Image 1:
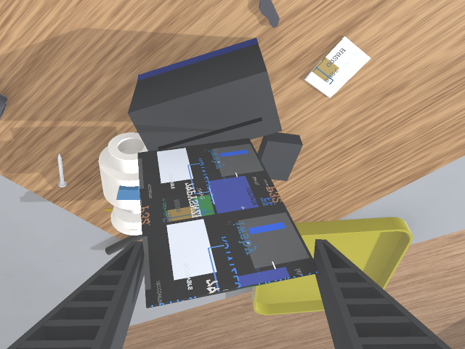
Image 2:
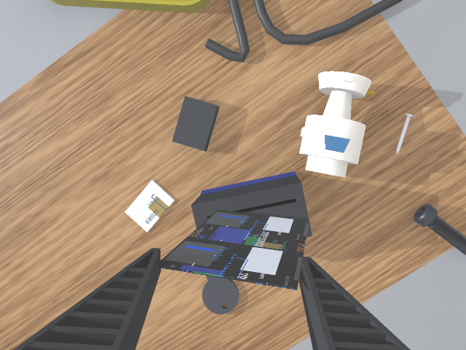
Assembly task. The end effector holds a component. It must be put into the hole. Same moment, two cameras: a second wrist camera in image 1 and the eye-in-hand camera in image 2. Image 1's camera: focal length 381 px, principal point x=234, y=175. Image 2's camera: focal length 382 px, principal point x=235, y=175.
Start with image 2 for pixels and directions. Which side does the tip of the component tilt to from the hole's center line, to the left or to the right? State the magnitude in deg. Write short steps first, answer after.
Tip at x=262, y=215
50 mm back along its center line: x=244, y=244
If it were straight, that would be at x=262, y=240
The difference has a component of 18.3 px to the left
At about 2.2 px/mm, that's 18.3 / 2.2 = 8.3 mm
Its rear end leans asin(8.3 / 50) = 10° that way, so its tip points to the right
=> 10° right

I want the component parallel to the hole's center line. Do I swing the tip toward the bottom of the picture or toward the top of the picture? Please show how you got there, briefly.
Tip at x=262, y=215
50 mm back along its center line: x=244, y=244
If it were straight, that would be at x=262, y=240
The difference has a component of 4.6 px toward the bottom of the picture
At about 2.14 px/mm, that's 4.6 / 2.14 = 2.1 mm
Its rear end leans asin(2.1 / 50) = 2° that way, so its tip points toward the top of the picture
=> down

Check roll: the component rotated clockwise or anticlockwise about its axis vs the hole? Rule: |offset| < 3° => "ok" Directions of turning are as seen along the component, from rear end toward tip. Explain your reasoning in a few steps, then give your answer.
Across its tip, its midline runs from x=220, y=210 to x=307, y=220
Matched to the hole, that would run from x=221, y=221 to x=306, y=208
So it's rolled about 16° clockwise
=> clockwise

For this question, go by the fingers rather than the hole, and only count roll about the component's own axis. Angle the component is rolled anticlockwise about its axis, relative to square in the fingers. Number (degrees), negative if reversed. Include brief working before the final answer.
Across its tip, its midline runs from x=220, y=210 to x=307, y=220
Square in the fingers, that would run from x=220, y=210 to x=307, y=220
So it's rolled about 0°
=> 0

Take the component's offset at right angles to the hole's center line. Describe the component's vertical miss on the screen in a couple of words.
Too far down
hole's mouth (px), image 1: x=209, y=134
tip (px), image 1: x=194, y=145
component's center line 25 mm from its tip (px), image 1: x=203, y=175
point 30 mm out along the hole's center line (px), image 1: x=210, y=170
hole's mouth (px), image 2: x=251, y=209
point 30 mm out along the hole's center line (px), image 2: x=249, y=221
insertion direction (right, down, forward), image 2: [0.07, -0.12, 0.99]
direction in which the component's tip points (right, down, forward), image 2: [0.24, -0.16, 0.96]
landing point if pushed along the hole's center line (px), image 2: x=262, y=211
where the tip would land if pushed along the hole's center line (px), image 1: x=195, y=133

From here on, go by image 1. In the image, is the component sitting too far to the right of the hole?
No
